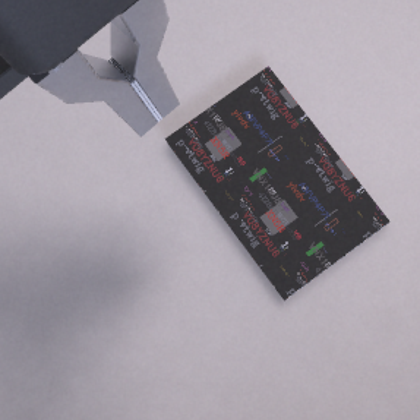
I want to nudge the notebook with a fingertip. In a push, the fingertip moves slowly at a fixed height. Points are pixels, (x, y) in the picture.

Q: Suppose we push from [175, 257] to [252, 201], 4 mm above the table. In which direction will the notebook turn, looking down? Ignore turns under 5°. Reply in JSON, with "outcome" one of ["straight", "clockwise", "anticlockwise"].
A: {"outcome": "straight"}

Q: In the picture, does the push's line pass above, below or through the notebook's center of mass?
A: Through it

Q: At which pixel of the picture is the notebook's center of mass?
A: [276, 181]

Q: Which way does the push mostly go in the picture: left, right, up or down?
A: right
